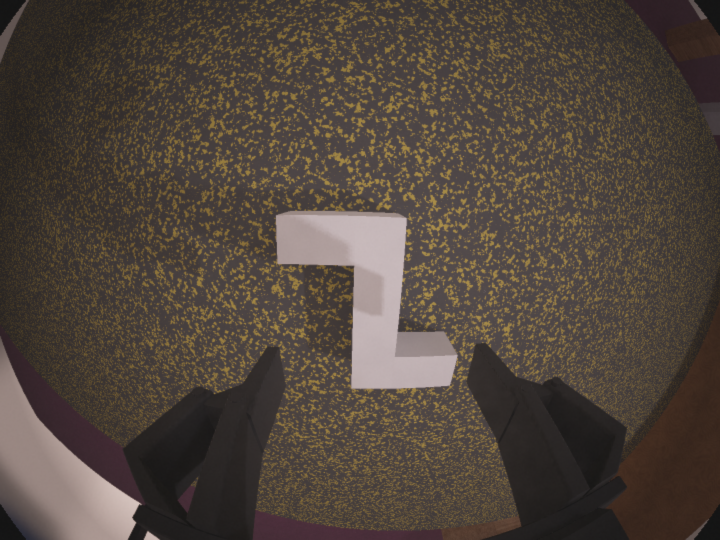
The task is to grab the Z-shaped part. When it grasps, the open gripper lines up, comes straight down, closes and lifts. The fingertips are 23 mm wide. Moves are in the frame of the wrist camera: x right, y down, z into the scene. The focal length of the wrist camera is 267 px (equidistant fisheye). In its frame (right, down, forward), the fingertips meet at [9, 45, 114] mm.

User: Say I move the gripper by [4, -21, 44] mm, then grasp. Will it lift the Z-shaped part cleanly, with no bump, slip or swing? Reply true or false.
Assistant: true
